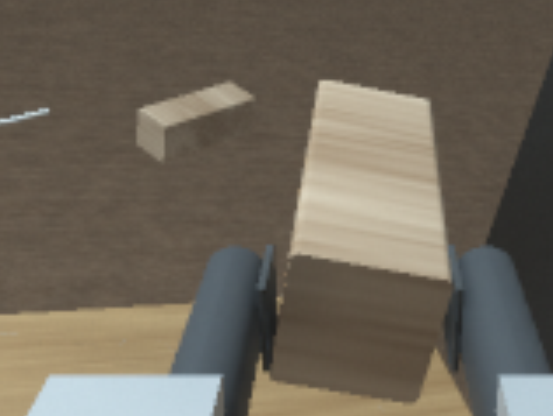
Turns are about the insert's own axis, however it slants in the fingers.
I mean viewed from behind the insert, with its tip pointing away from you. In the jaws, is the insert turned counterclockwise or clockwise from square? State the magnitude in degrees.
clockwise, 11 degrees

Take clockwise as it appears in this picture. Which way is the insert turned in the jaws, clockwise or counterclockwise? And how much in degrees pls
clockwise, 11 degrees

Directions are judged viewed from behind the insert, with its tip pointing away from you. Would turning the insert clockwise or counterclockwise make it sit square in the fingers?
counterclockwise
